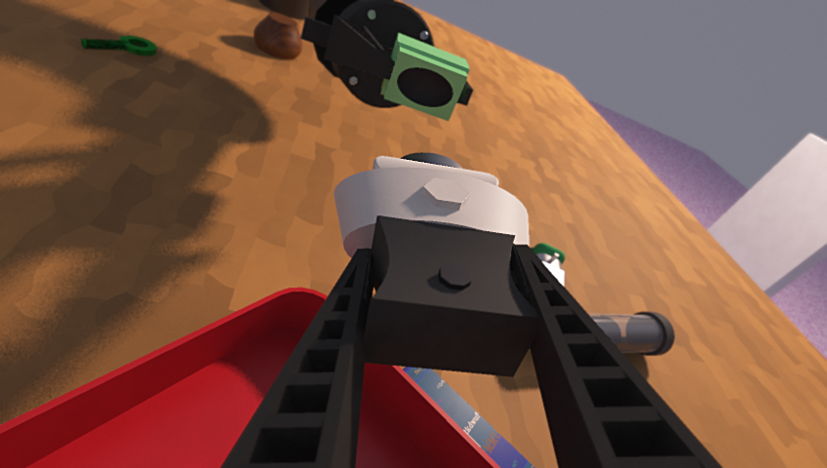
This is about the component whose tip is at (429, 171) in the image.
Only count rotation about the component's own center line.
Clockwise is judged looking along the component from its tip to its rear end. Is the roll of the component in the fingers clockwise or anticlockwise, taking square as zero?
anticlockwise

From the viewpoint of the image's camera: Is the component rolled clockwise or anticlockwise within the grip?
clockwise
